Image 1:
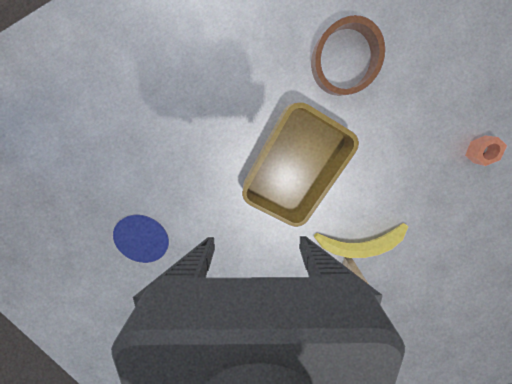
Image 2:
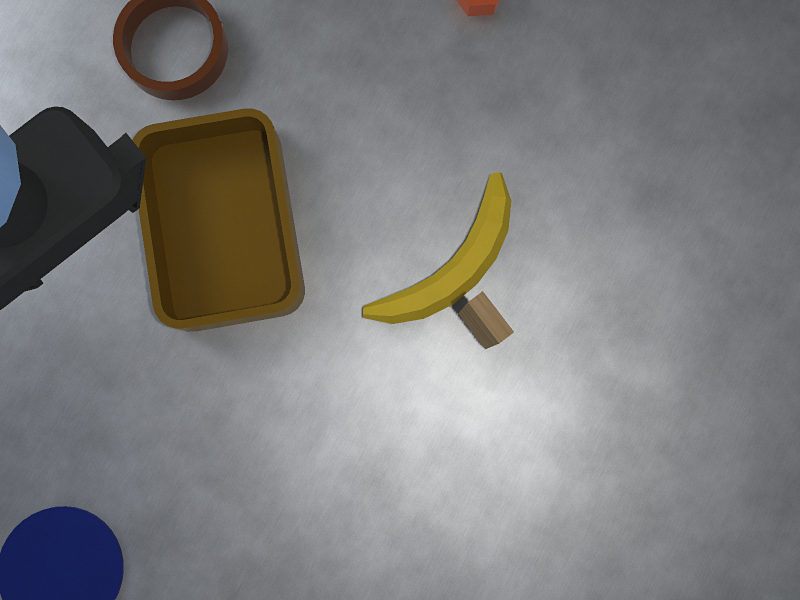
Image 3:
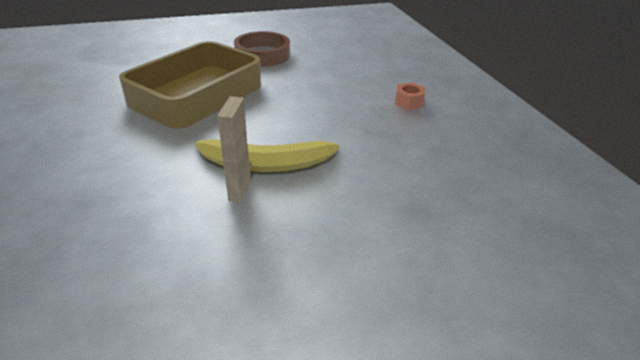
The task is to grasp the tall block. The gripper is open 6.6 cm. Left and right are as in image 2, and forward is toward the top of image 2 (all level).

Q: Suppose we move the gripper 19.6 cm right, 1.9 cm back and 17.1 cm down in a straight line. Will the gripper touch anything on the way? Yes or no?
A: No
